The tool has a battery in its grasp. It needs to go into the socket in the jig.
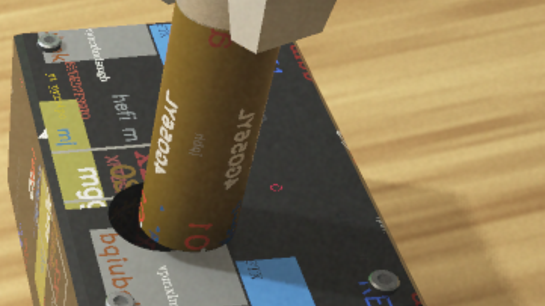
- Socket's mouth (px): (159, 215)
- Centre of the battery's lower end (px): (186, 223)
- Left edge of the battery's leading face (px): (138, 215)
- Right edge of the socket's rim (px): (210, 223)
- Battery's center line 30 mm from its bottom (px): (222, 47)
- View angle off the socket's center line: 47.1°
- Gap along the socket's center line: 1.2 mm
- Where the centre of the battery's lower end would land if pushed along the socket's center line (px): (185, 229)
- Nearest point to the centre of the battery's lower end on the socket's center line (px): (160, 209)
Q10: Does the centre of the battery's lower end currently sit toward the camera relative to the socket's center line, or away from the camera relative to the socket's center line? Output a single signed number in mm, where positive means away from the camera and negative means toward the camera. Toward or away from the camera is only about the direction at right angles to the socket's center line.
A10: -2.0
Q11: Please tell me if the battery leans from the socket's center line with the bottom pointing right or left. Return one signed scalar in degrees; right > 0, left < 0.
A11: -0.6
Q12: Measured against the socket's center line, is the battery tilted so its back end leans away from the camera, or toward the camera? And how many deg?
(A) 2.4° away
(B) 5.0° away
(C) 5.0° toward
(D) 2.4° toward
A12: B
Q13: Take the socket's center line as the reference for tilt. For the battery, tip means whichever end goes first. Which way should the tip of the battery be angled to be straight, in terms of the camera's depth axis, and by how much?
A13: Away from the camera, 5.0°
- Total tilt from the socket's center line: 5.0°
